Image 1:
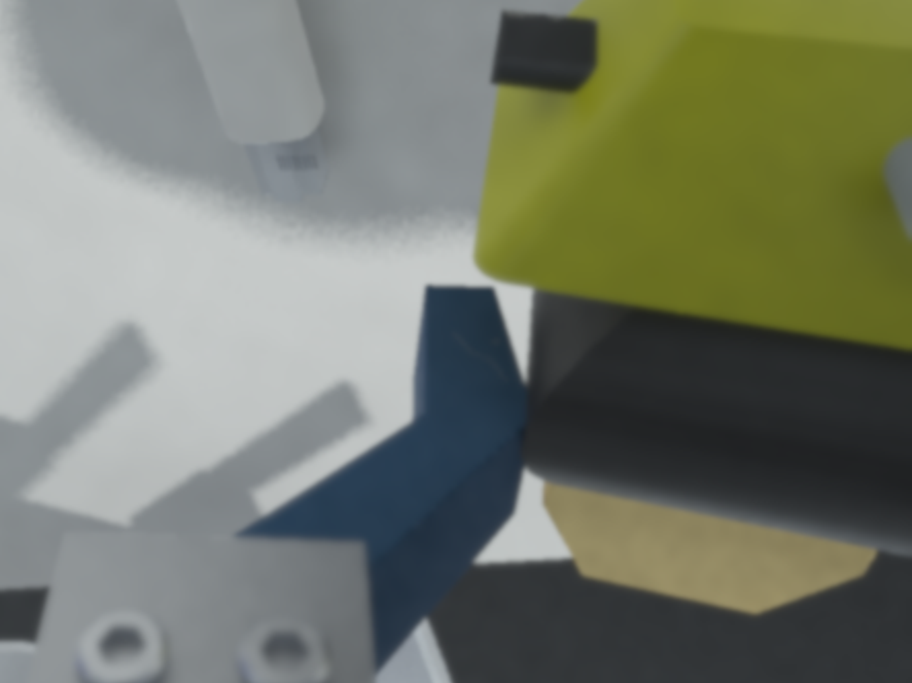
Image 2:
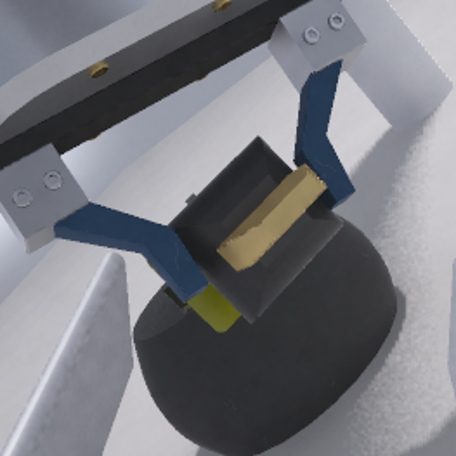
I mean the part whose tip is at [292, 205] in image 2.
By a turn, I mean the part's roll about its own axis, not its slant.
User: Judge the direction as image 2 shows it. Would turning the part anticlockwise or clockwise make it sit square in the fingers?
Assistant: Clockwise
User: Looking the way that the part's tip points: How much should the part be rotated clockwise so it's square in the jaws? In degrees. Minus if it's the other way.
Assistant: -14
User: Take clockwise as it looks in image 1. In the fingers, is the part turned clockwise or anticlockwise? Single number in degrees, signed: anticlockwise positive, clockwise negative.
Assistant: -14
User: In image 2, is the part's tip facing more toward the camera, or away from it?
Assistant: Toward
